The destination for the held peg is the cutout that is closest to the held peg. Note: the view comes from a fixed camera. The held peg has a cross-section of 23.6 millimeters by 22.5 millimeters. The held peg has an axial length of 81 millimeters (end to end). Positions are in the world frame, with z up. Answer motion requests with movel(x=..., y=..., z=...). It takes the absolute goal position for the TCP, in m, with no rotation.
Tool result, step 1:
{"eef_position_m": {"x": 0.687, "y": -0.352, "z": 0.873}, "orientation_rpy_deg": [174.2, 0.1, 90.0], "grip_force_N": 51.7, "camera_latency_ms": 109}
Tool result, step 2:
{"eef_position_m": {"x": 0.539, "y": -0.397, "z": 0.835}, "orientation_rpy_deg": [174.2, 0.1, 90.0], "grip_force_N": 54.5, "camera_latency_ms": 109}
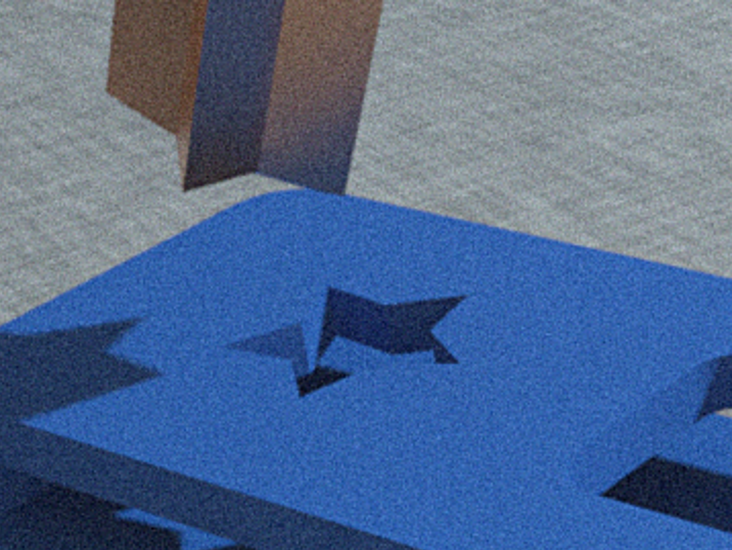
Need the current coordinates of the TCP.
{"x": 0.539, "y": -0.397, "z": 0.835}
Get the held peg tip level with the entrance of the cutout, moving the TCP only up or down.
movel(x=0.539, y=-0.397, z=0.817)
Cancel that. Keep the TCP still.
movel(x=0.539, y=-0.397, z=0.835)
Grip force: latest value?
54.5 N
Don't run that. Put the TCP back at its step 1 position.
movel(x=0.687, y=-0.352, z=0.873)
